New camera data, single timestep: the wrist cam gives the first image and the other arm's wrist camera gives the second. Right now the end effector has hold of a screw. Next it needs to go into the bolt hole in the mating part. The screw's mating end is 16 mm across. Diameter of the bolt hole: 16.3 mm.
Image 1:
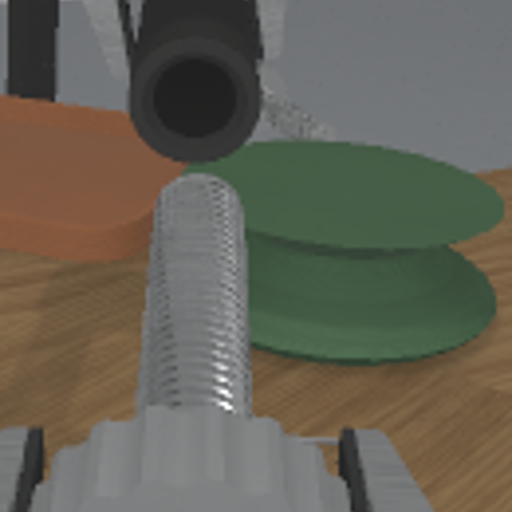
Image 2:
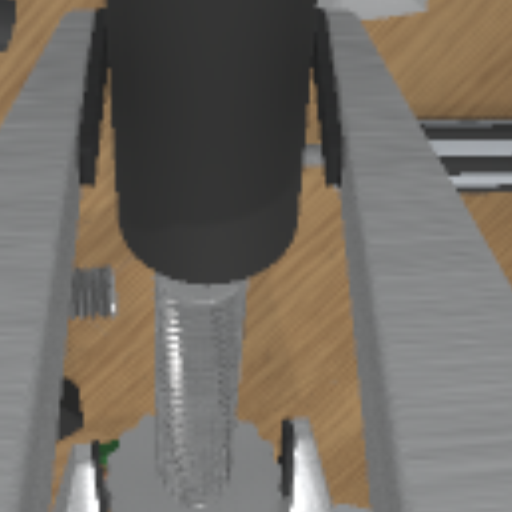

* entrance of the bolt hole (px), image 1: [194, 102]
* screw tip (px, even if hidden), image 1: [198, 211]
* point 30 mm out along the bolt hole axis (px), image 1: [194, 165]
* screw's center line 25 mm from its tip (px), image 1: [197, 285]
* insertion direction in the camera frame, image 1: [0.00, -0.39, 0.92]
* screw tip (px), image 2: [201, 264]
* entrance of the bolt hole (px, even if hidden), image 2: [208, 215]
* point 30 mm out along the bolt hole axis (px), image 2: [206, 333]
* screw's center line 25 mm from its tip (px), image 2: [198, 344]
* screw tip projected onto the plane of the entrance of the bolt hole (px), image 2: [202, 160]
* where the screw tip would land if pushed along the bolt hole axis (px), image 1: [198, 155]
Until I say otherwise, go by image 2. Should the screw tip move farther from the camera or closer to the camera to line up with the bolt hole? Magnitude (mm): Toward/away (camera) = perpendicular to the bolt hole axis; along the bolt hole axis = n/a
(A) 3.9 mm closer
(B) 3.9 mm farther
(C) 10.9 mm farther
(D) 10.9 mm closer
D
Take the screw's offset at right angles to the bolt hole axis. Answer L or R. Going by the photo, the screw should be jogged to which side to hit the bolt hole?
R
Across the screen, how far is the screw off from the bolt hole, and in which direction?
1.0 mm to the left
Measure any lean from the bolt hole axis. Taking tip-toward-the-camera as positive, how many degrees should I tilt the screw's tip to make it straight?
-2 degrees
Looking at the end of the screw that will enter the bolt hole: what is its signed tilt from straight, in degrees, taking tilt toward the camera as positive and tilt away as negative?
2°
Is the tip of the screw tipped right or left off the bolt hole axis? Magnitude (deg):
1° right
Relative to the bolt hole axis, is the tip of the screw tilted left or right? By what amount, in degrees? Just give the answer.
1° right
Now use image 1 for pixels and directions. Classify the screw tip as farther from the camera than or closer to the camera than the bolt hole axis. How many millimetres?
11.0 mm farther
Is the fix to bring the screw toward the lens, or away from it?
Toward the lens, 11.0 mm.
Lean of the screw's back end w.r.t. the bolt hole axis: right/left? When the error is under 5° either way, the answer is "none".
none
